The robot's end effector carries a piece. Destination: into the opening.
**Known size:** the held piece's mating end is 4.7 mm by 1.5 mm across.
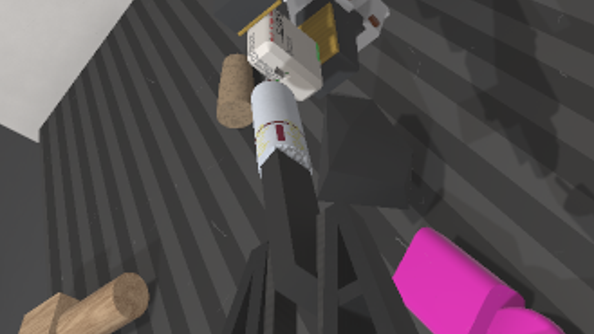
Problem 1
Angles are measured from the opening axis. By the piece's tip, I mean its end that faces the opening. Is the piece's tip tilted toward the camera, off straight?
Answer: No.

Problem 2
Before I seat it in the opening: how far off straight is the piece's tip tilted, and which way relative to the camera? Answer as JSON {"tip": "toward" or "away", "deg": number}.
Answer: {"tip": "away", "deg": 16.8}

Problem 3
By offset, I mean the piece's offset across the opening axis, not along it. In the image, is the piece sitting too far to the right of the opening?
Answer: No

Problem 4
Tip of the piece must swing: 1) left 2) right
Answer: 2

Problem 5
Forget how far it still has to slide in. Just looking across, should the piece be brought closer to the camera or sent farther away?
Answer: farther away

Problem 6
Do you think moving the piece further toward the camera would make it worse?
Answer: Yes
